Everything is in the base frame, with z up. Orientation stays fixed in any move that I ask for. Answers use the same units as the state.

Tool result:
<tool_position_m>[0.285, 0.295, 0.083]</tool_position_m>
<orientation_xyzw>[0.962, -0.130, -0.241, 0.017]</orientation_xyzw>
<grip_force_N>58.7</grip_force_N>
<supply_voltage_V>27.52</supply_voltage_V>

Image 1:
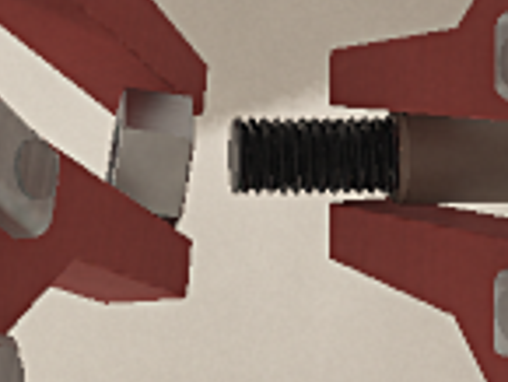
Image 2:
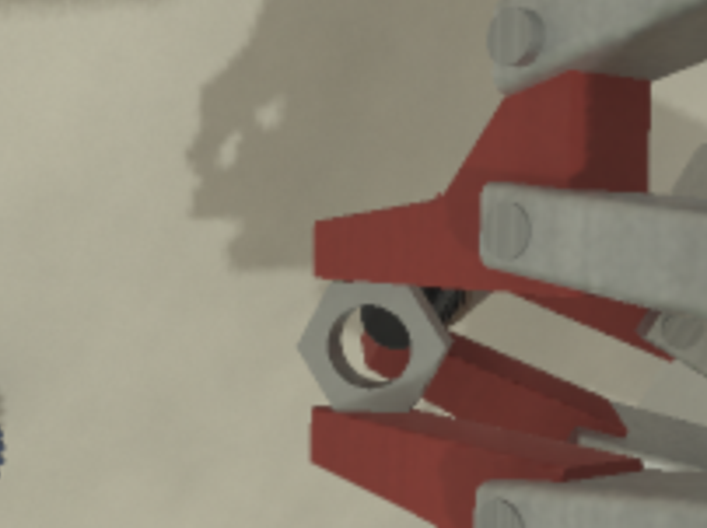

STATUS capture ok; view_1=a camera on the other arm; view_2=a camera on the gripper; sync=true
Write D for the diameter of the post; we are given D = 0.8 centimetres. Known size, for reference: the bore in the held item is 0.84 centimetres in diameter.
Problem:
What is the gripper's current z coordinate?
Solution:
0.083 m
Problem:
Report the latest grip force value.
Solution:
58.7 N
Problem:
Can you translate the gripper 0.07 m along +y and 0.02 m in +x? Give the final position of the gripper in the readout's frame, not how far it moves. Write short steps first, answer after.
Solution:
Now at [0.285, 0.295, 0.083]
Move by [0.020, 0.070, 0.000]
x: 0.285 + 0.020 = 0.305
y: 0.295 + 0.070 = 0.365
z: 0.083 + 0.000 = 0.083
Final answer: [0.305, 0.365, 0.083]
